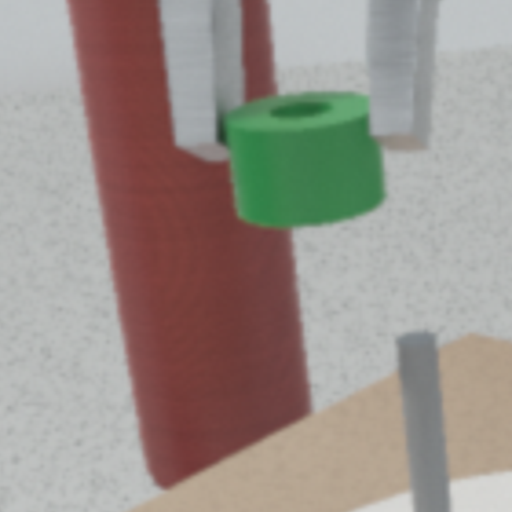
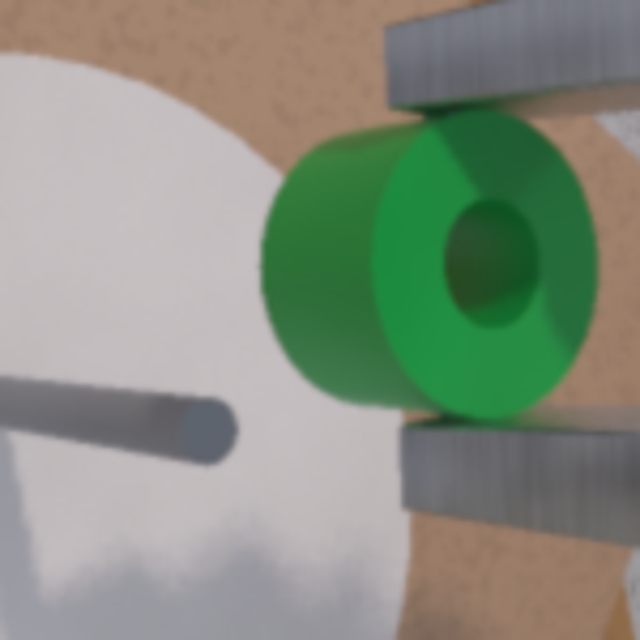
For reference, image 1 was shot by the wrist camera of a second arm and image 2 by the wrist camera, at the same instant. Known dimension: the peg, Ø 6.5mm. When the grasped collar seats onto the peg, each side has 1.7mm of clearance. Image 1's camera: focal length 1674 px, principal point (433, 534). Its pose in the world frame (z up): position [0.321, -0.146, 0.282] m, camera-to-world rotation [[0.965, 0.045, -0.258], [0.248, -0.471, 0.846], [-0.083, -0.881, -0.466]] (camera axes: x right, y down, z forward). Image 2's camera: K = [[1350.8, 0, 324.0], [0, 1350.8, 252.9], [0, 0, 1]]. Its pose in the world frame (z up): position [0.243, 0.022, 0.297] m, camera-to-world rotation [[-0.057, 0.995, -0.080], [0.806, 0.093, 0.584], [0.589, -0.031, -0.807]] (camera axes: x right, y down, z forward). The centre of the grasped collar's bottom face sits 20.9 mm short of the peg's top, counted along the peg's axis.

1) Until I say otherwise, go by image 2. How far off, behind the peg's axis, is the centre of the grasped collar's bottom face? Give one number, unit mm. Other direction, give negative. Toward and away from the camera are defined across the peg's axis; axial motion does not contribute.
2.3

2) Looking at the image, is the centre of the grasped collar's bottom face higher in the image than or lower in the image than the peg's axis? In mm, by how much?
higher, 15.2 mm
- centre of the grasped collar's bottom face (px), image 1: (312, 204)
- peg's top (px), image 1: (416, 338)
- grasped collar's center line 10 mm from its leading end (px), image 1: (304, 140)
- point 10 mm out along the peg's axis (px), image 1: (410, 277)
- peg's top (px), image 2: (209, 431)
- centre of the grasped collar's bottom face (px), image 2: (372, 267)
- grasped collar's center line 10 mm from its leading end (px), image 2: (452, 265)
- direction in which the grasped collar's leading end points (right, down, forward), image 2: [-0.59, 0.03, 0.81]
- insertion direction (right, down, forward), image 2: [-0.59, 0.03, 0.81]
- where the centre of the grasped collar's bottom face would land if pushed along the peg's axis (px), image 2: (238, 272)
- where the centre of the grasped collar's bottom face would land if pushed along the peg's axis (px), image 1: (327, 332)
